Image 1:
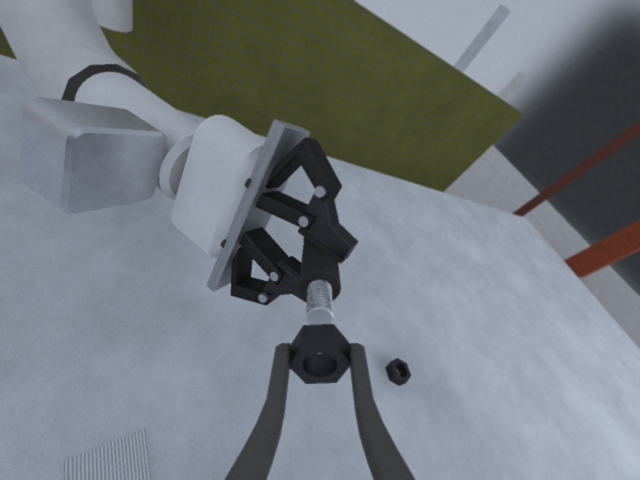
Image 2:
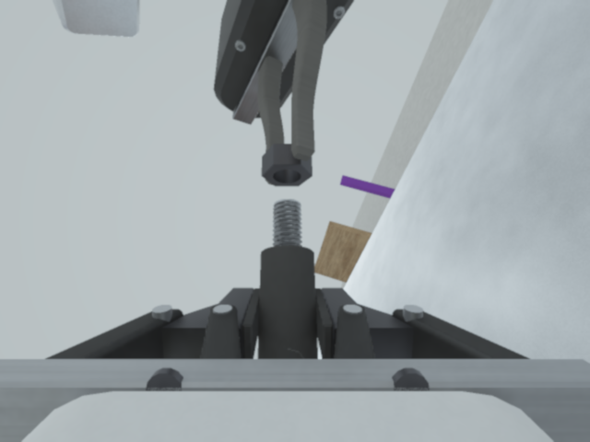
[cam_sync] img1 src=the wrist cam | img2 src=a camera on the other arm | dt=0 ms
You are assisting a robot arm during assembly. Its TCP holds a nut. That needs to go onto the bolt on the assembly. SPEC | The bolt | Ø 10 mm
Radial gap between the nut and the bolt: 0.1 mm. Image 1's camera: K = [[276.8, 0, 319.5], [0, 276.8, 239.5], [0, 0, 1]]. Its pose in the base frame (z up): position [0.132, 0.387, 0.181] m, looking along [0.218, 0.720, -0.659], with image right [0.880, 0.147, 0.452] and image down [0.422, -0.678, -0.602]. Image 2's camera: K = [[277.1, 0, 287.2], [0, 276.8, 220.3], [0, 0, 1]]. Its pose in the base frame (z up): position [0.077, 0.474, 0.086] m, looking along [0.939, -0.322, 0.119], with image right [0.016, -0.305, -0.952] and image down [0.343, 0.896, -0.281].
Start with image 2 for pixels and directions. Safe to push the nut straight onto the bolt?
Yes. It's lined up and straight, so slide it straight on.
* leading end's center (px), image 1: (319, 342)
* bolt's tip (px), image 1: (319, 318)
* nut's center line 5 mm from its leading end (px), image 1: (319, 355)
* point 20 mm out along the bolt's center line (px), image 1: (319, 367)
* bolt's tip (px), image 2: (287, 204)
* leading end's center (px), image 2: (287, 176)
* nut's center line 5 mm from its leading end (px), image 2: (286, 164)
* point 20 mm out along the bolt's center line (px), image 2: (286, 154)
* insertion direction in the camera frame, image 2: [0.00, 0.94, -0.34]
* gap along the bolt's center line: 10.7 mm
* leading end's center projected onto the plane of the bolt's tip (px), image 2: (287, 204)
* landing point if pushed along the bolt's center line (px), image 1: (319, 318)
